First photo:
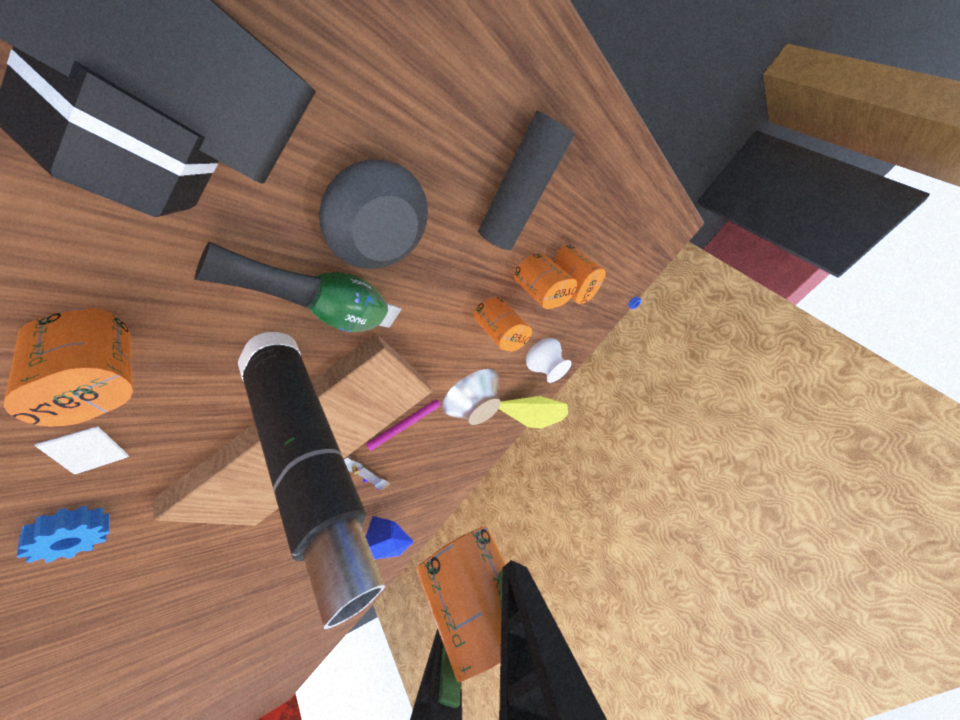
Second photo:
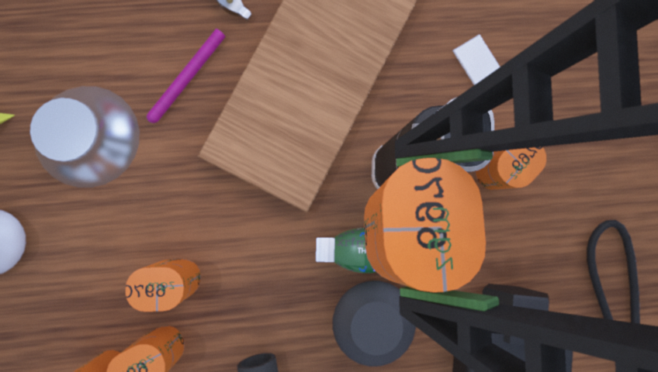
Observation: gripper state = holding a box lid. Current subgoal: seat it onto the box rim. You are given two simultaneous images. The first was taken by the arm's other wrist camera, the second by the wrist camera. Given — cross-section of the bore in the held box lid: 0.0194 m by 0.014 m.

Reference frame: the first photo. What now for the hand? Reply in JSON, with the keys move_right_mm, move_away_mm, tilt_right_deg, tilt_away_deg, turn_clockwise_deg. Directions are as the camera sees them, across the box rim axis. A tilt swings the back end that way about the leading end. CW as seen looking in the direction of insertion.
{"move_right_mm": -28.1, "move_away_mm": 8.3, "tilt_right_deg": 4, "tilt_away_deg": -5, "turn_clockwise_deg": 2}
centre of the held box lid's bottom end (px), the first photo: [452, 546]
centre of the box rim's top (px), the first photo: [355, 606]
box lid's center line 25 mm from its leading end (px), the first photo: [495, 649]
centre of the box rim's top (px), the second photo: [467, 133]
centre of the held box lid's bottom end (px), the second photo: [401, 231]
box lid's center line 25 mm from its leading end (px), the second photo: [431, 223]
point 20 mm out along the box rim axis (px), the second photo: [505, 115]
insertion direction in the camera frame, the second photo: [-0.06, 0.06, 1.00]
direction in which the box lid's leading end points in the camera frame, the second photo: [-0.06, 0.18, 0.98]
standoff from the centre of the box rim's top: 2.3 mm
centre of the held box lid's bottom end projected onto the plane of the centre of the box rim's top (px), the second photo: [399, 231]
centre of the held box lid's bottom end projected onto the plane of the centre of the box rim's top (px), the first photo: [448, 538]
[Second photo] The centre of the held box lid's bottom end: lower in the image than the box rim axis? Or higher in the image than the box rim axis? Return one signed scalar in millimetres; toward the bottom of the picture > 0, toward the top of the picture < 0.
20.1
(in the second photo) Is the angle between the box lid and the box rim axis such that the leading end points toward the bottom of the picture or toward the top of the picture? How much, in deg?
down, 7 degrees
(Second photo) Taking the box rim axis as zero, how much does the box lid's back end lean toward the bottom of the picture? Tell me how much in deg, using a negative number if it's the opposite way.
-7
